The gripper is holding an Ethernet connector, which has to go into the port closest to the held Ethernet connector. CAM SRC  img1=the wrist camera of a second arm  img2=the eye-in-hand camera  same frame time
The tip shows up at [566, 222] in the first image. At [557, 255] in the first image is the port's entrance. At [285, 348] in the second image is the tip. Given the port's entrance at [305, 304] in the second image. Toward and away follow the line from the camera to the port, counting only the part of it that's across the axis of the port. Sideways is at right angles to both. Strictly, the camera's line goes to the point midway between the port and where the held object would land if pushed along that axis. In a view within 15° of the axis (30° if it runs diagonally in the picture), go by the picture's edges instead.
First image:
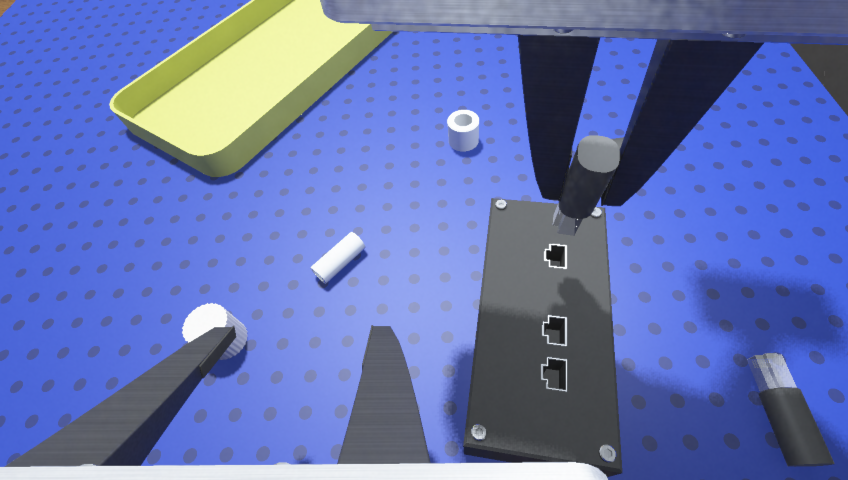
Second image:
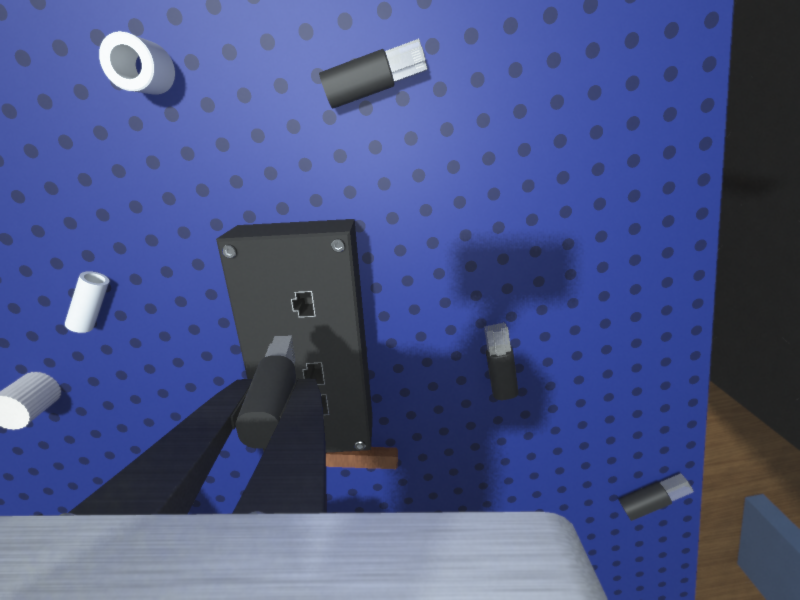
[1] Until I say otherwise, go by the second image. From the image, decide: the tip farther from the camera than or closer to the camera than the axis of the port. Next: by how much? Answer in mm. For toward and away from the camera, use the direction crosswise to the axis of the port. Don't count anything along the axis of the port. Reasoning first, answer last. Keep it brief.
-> The second image: tip at [285, 348], port at [305, 304]
The first image: tip at [566, 222], port at [557, 255]
Let g be the gap along the axis, d the offset away from the second image's camera, and s the offset to the right in the second image
s ≈ 0.2 mm
In the second image it looks 18.8 mm out along the axis: 0.43 g + 0.9 d = 18.8
In the first image it looks 14.0 mm out along the axis: 0.54 g - 0.81 d - 0.22 s = 14.0
Solving: g = 33.4 mm, d = 4.9 mm
=> Farther, 4.9 mm

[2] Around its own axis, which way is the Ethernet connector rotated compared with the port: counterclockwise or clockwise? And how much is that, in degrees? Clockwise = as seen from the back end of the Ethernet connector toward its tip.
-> Clockwise, 3°

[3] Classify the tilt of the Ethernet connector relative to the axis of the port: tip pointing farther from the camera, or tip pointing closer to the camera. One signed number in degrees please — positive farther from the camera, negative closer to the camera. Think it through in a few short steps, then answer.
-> If it were straight, the Ethernet connector would be seen about 32° from end-on
It's seen about 35° from end-on
Its back end leans 35 - 32 = 3° farther from the camera, so its tip points closer to the camera
=> -3

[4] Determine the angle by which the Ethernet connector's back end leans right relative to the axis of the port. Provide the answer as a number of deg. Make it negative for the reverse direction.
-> 4
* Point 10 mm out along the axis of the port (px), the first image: [561, 244]
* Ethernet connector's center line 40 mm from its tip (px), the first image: [595, 161]
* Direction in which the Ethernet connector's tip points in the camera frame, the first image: [0.05, 0.46, 0.89]
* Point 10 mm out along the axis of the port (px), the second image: [301, 313]
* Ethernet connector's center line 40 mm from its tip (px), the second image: [261, 421]
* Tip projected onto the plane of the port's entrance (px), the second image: [301, 313]
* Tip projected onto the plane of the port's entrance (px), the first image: [552, 263]

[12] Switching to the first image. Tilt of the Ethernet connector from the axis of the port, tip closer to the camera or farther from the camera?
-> Farther

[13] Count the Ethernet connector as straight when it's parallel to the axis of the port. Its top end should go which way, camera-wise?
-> Away from the camera.
